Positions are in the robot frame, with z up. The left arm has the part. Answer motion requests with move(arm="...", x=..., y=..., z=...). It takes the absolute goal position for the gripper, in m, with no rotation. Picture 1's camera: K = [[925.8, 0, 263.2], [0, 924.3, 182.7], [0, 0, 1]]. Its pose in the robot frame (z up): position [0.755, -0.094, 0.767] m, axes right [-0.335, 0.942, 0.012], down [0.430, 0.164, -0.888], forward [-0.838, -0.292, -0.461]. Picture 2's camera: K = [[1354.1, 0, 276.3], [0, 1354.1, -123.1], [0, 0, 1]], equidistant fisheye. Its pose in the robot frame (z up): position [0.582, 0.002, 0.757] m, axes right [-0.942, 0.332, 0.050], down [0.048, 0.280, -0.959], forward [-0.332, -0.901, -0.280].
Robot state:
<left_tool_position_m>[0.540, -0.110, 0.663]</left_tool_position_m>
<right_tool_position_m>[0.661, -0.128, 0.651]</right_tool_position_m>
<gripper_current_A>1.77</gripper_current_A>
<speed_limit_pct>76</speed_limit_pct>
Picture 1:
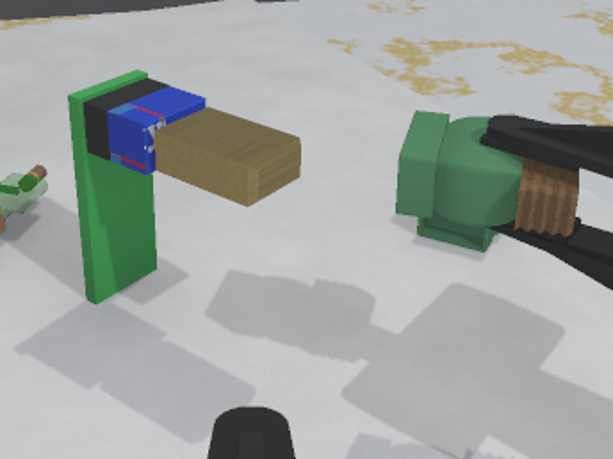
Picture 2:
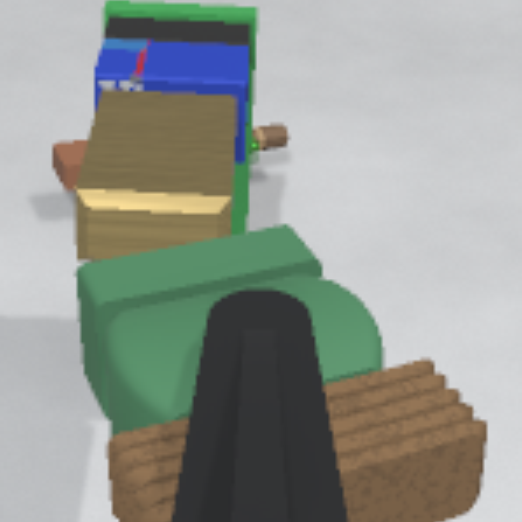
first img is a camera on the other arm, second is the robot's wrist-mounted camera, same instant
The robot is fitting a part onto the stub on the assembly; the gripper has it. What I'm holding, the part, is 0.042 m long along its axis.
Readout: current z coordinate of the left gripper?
0.663 m
